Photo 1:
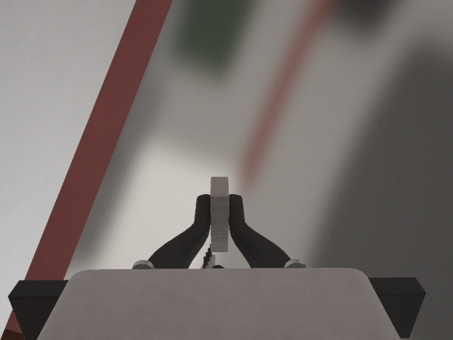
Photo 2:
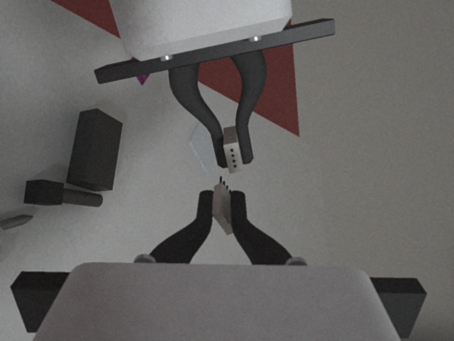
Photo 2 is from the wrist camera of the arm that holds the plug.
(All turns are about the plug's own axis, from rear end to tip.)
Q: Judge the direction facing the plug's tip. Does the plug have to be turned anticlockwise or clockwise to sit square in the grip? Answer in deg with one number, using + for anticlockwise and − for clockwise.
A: 31
